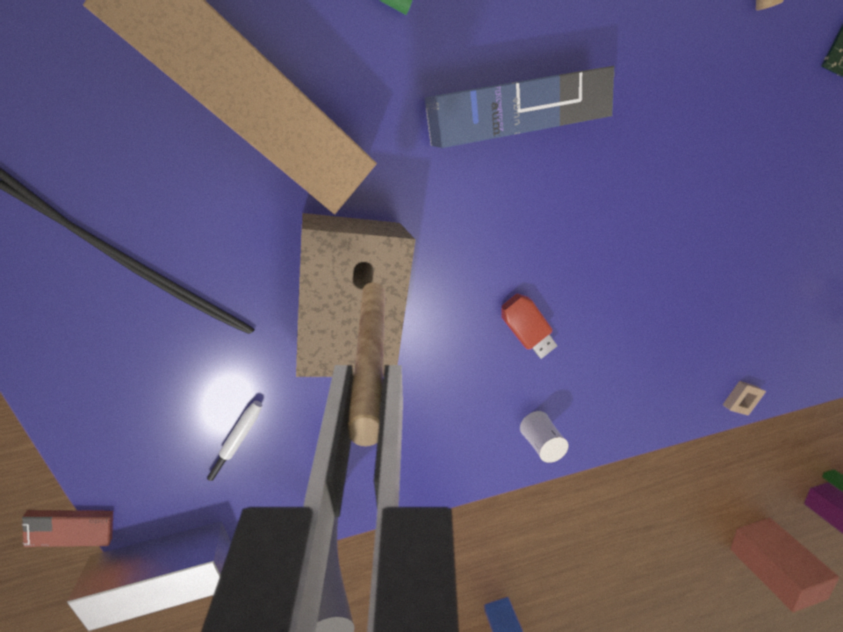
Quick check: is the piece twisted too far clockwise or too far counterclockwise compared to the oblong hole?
counterclockwise

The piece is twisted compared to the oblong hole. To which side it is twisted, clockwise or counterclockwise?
Counterclockwise

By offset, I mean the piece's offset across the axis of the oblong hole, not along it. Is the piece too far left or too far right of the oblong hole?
right

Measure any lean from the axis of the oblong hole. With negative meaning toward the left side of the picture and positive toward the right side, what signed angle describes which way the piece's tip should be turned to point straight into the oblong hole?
-13°

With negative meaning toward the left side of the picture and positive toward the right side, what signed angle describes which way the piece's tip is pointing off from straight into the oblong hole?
+13°

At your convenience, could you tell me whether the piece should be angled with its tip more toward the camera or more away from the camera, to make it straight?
Away
